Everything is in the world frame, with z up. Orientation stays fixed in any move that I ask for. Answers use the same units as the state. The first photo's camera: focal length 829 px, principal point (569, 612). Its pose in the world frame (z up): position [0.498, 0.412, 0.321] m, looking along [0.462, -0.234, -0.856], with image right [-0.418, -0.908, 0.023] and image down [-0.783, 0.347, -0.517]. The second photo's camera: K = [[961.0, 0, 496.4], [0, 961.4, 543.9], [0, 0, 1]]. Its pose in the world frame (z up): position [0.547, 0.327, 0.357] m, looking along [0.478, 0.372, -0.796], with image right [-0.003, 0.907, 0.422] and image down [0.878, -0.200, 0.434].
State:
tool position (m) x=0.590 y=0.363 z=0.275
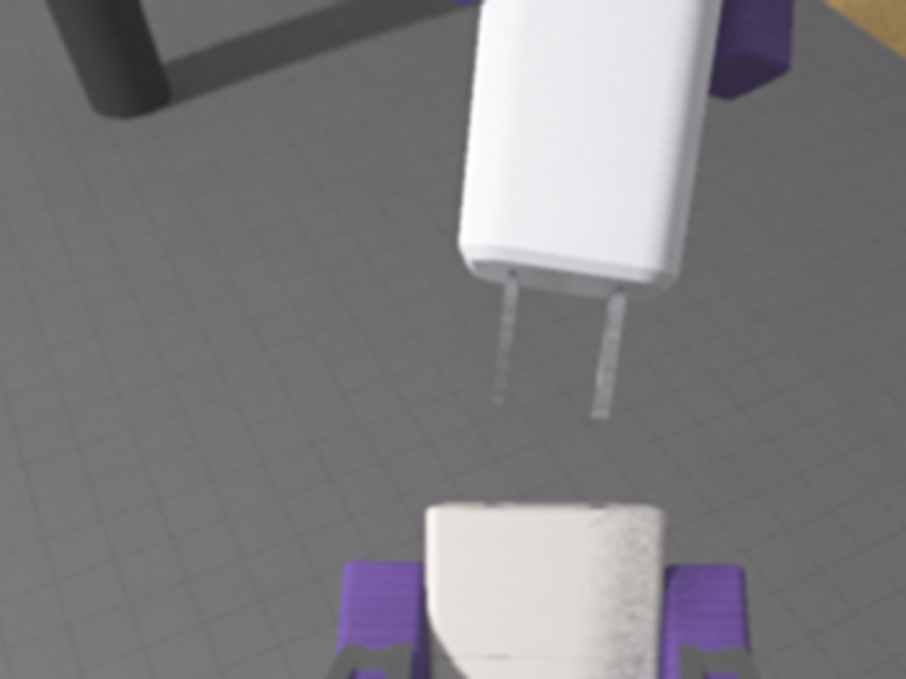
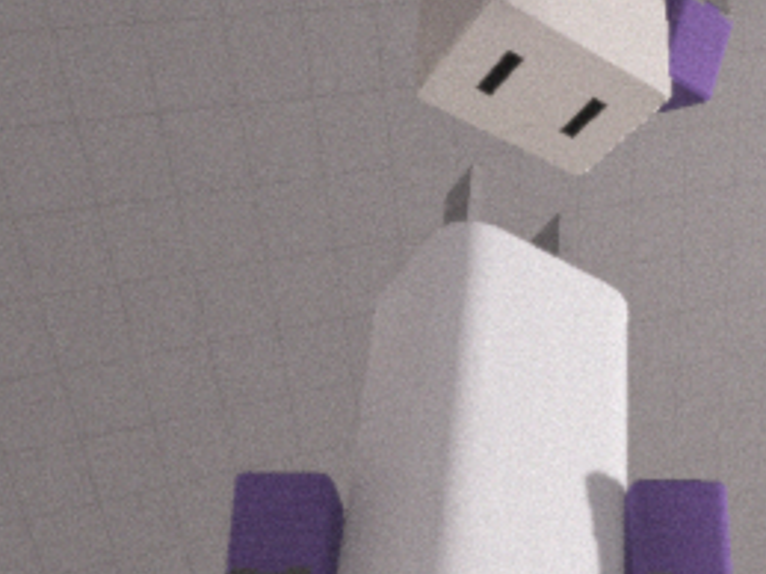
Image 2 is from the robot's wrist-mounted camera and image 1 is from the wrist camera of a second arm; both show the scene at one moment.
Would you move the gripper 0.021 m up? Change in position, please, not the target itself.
x=0.000 y=0.000 z=0.021

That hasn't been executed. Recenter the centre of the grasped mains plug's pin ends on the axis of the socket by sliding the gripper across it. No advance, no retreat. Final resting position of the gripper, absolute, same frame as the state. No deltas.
x=0.586 y=0.365 z=0.280
